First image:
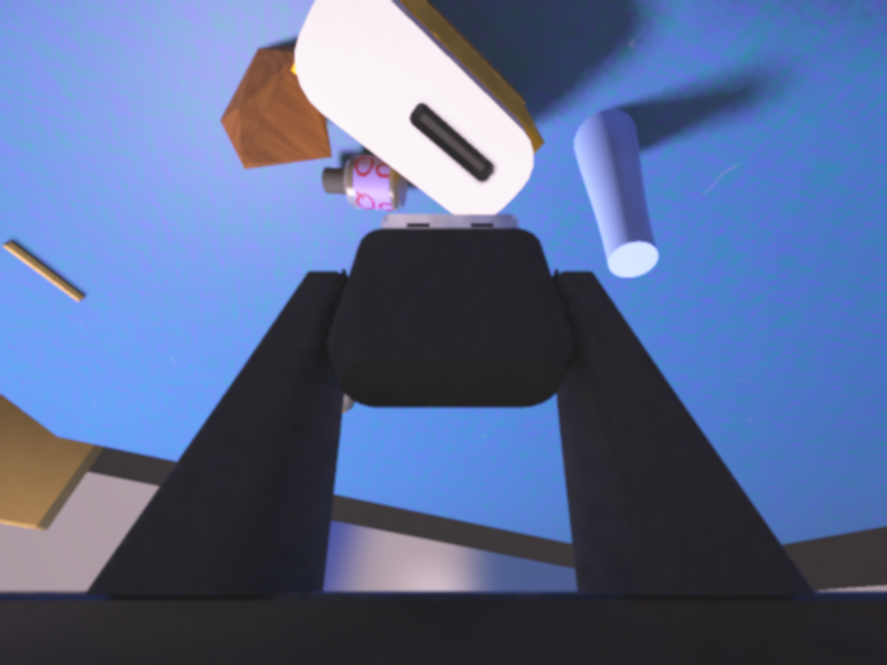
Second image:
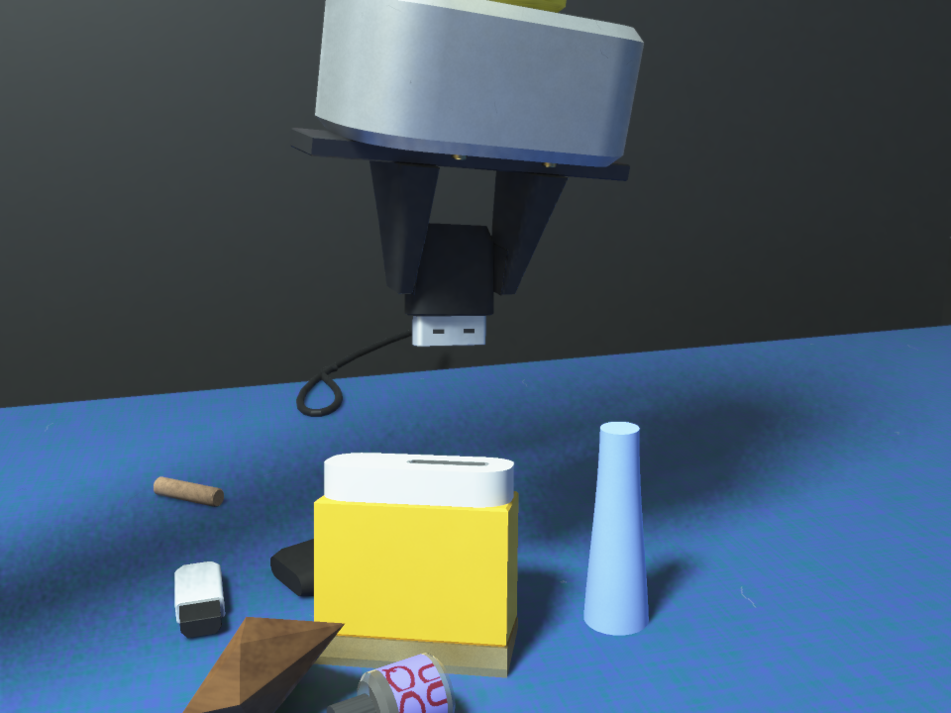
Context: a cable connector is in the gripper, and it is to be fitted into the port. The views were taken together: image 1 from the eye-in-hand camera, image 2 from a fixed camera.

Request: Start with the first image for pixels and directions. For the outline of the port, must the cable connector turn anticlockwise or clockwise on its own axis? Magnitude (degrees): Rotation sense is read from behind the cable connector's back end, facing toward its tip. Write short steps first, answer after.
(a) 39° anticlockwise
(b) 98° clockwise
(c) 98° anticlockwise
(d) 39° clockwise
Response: Across its tip, its midline runs from (382, 227) to (517, 227)
Matched to the port, that would run from (393, 185) to (498, 263)
So it's rolled about 39° anticlockwise
Answer: d
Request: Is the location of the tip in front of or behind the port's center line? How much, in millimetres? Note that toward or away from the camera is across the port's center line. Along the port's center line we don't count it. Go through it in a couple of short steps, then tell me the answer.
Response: The first image: tip at (450, 227), port at (453, 144)
The second image: tip at (449, 344), port at (447, 462)
Let g be the gap along the axis, d the offset away from the first image's camera, and s the offset to the right in the first image
s ≈ -1.2 mm
In the first image it looks 15.4 mm out along the axis: 0.3 g + 0.95 d + 0.02 s = 15.4
In the second image it looks 41.8 mm out along the axis: 0.98 g - 0.15 d + 0.09 s = 41.8
Solving: g = 43.2 mm, d = 2.6 mm
Answer: Behind, 2.6 mm
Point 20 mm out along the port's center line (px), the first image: (454, 171)
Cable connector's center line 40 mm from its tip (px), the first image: (450, 371)
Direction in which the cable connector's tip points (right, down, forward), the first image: [0.00, -0.68, 0.74]
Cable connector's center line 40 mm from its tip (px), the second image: (450, 231)
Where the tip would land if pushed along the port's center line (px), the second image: (448, 464)
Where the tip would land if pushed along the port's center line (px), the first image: (449, 154)
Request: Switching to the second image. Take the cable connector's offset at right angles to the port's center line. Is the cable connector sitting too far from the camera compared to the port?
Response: No
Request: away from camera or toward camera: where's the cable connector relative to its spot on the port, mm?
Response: toward camera, 2.9 mm
